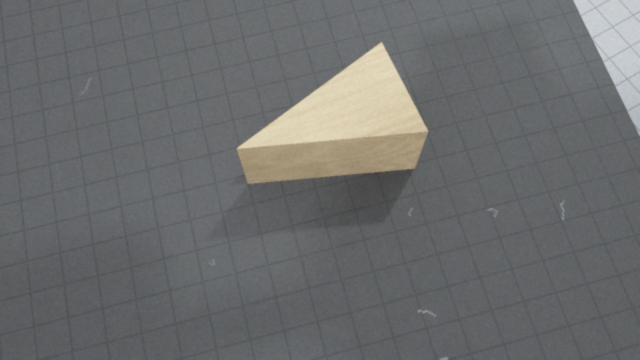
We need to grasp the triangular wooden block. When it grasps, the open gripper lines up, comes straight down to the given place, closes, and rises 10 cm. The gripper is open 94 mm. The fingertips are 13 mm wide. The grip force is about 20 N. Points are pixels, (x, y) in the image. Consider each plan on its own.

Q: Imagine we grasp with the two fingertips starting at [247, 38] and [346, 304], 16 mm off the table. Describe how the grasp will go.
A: It's held firmly, and lifts cleanly.

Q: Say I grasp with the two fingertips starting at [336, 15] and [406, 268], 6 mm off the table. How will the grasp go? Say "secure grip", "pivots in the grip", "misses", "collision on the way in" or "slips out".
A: secure grip

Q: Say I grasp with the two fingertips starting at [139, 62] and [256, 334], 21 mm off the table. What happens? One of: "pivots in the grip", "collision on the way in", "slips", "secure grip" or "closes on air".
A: closes on air

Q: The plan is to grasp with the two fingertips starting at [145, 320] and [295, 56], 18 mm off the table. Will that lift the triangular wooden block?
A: No.

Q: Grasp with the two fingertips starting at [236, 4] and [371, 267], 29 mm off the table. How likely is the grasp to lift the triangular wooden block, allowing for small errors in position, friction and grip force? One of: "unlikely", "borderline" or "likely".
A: borderline
